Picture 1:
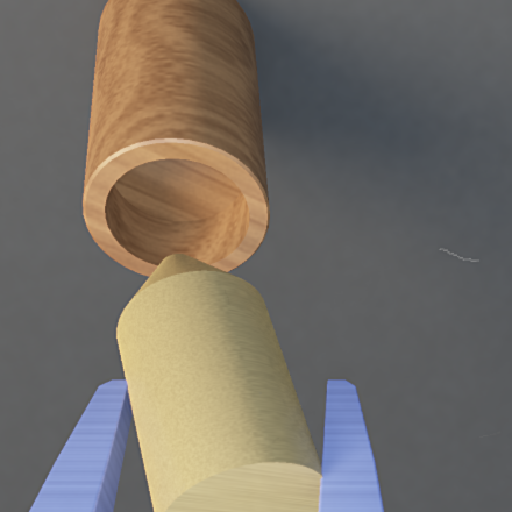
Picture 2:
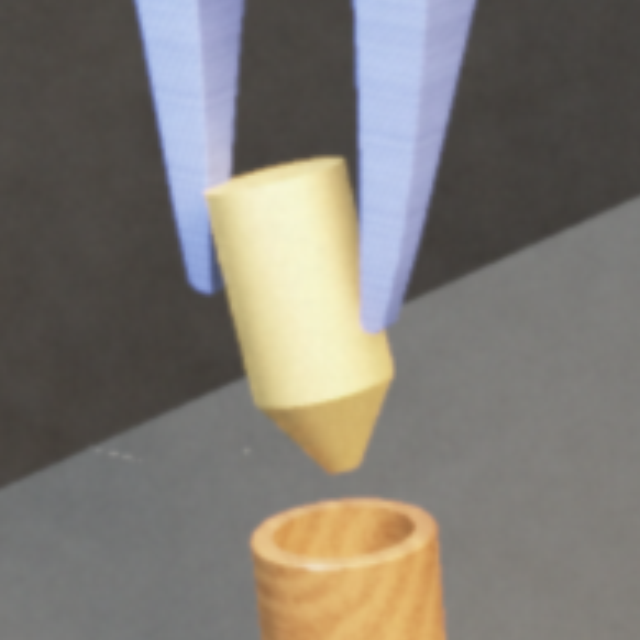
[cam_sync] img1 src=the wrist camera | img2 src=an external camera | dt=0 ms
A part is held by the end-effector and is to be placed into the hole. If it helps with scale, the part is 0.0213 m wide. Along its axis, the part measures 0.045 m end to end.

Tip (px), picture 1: [177, 266]
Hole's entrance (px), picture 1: [178, 217]
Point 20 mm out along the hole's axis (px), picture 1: [178, 309]
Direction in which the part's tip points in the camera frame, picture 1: [-0.32, -0.77, 0.55]
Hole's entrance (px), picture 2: [343, 531]
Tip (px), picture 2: [343, 467]
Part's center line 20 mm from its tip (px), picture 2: [312, 341]
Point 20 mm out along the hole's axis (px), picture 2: [332, 407]
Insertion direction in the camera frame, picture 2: [0.09, 0.94, 0.34]
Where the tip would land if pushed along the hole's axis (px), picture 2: [348, 529]
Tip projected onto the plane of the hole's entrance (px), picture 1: [177, 221]

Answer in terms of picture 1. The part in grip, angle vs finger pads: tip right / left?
Left

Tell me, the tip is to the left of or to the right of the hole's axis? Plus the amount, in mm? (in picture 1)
0 mm

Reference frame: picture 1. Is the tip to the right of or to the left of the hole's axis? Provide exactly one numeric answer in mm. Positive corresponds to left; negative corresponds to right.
0

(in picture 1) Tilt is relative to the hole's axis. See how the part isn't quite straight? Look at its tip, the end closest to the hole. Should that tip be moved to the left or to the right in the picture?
Right

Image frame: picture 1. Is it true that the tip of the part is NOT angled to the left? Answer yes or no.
no

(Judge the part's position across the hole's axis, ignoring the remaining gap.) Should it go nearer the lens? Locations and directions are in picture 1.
Yes

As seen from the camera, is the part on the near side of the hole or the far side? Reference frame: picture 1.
far

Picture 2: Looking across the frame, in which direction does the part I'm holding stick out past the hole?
To the right.
